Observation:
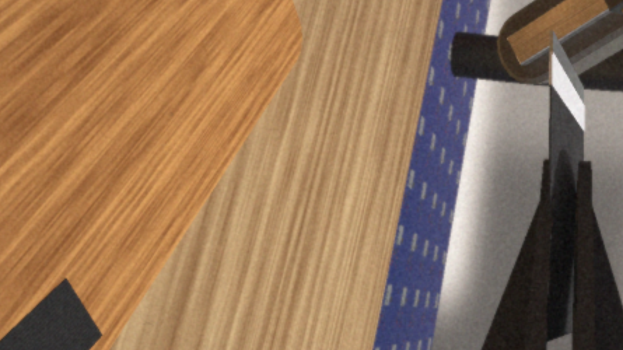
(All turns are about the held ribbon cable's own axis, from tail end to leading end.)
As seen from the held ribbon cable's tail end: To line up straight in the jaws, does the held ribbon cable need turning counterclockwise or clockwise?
clockwise
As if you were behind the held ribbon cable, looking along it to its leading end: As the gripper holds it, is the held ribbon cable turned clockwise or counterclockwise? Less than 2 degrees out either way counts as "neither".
counterclockwise
